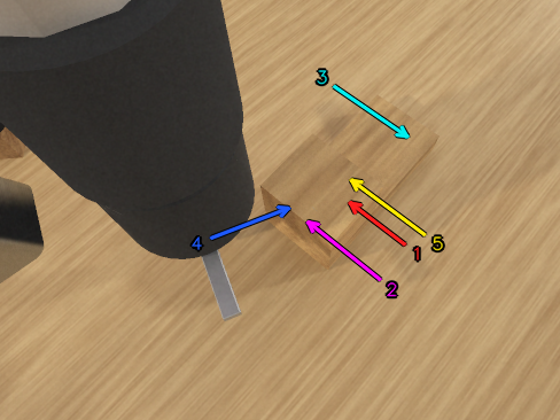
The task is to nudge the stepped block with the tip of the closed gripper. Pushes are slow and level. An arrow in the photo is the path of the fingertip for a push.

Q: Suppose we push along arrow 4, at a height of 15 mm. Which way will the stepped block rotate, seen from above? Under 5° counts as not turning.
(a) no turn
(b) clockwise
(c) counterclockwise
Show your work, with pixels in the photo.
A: The push goes from [211, 237] to [288, 208].
In the photo, it goes mostly right.
The center of mass is at [340, 186].
The push's line passes through the center of mass.
Pushing right, through the center of mass, slides it with almost no turn.
Answer: a
